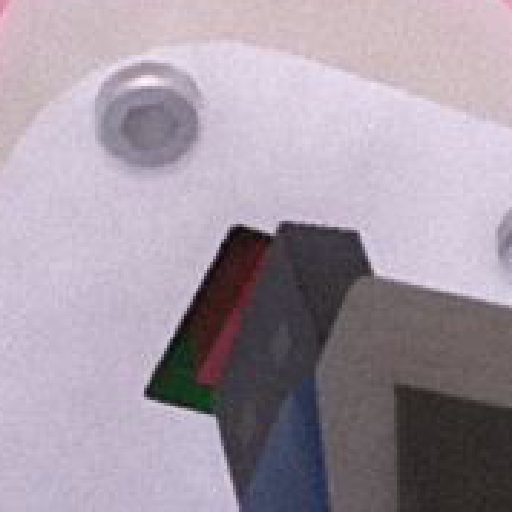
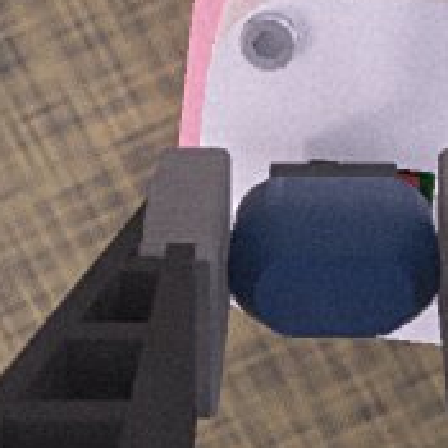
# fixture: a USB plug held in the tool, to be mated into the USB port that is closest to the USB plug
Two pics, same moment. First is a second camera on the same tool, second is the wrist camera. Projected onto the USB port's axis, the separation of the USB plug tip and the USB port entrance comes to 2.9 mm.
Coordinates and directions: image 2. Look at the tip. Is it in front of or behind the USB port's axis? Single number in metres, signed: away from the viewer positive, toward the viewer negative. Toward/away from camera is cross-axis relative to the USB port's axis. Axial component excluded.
-0.0018

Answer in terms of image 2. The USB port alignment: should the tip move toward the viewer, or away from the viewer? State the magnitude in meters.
0.0018 m away

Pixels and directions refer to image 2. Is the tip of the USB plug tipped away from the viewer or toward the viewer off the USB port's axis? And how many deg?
7 degrees away

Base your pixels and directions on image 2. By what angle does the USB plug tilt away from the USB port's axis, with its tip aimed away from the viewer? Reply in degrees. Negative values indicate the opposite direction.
7

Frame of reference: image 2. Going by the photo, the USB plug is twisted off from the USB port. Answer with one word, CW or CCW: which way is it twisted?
CCW

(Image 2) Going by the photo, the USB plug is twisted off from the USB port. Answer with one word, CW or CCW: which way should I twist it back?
CW
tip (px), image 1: [282, 313]
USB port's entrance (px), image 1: [227, 323]
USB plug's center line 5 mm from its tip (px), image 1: [303, 379]
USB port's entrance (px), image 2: [369, 190]
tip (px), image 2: [333, 185]
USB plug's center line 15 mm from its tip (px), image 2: [333, 237]
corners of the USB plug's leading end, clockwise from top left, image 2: [269, 161], [396, 162], [396, 209], [269, 209]
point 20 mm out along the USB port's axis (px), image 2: [373, 287]
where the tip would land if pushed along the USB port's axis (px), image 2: [333, 173]
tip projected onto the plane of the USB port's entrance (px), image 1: [277, 278]

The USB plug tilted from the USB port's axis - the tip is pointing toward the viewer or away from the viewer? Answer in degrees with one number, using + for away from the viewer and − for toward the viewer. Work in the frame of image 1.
-3

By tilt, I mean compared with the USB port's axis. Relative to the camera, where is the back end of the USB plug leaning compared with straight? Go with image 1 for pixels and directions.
Away from the camera
